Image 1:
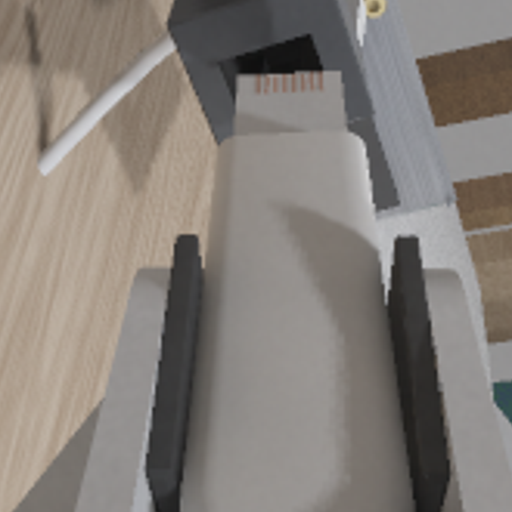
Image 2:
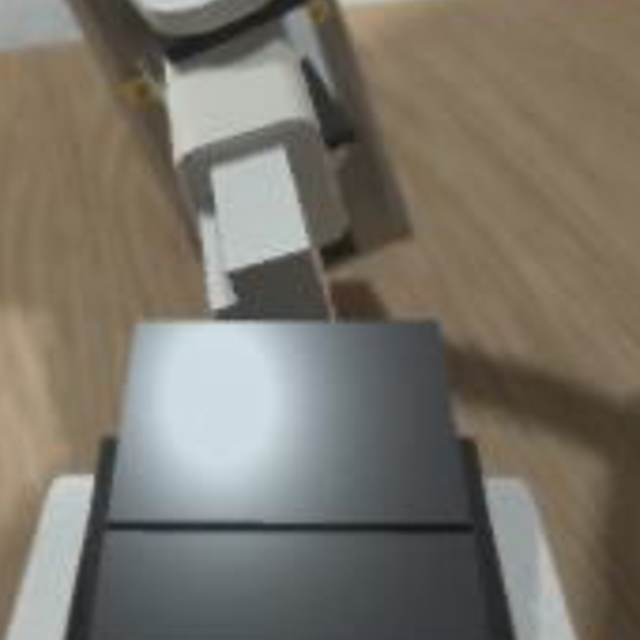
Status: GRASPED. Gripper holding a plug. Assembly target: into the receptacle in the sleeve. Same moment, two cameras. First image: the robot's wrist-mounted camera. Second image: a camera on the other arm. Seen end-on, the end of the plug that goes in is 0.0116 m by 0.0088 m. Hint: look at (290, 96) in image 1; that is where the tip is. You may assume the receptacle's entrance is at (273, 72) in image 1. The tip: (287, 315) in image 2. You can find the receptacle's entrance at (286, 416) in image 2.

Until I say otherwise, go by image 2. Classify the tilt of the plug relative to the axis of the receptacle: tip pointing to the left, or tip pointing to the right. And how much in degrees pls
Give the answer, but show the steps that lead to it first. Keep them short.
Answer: Tip at (287, 315)
30 mm back along its center line: (246, 115)
If it were straight, that would be at (286, 102)
The difference has a component of 40.0 px to the left
At about 9.96 px/mm, that's 40.0 / 9.96 = 4.0 mm
Its back end leans asin(4.0 / 30) = 8° that way, so its tip points to the right
Final answer: Right, 8°
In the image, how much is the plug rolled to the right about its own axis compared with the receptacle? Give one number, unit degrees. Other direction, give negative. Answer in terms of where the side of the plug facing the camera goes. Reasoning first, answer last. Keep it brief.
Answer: Across its tip, its midline runs from (234, 330) to (341, 299)
Matched to the receptacle, that would run from (231, 320) to (343, 309)
So it's rolled about 15° to the left
Final answer: -15
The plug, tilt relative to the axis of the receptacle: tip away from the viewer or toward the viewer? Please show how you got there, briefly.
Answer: Tip at (287, 315)
30 mm back along its center line: (246, 115)
If it were straight, that would be at (286, 102)
The difference has a component of 11.0 px away from the viewer
At about 8.35 px/mm, that's 11.0 / 8.35 = 1.3 mm
Its back end leans asin(1.3 / 30) = 2° that way, so its tip points toward the viewer
Final answer: Toward
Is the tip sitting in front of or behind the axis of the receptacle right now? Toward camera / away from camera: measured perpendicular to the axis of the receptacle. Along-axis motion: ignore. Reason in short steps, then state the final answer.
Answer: Image 2: tip at (287, 315), receptacle at (286, 416)
Image 1: tip at (290, 96), receptacle at (273, 72)
Let g be the gap along the axis, d the offset away from image 2's camera, and s the offset to the right in image 2
s ≈ 0.1 mm
In image 2 it looks 7.8 mm out along the axis: 0.77 g - 0.63 d = 7.8
In image 1 it looks 2.1 mm across the axis (right is positive): -0.94 d - 0.34 s = 2.1
Solving: g = 8.3 mm, d = -2.3 mm
Final answer: In front
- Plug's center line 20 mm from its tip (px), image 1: (293, 215)
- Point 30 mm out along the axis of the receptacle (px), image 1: (270, 209)
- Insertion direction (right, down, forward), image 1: [0.02, -0.43, 0.90]
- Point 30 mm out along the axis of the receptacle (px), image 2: (285, 170)
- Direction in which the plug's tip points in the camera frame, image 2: [0.10, 0.62, -0.78]
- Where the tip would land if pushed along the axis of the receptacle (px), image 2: (288, 396)
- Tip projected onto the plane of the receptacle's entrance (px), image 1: (290, 66)
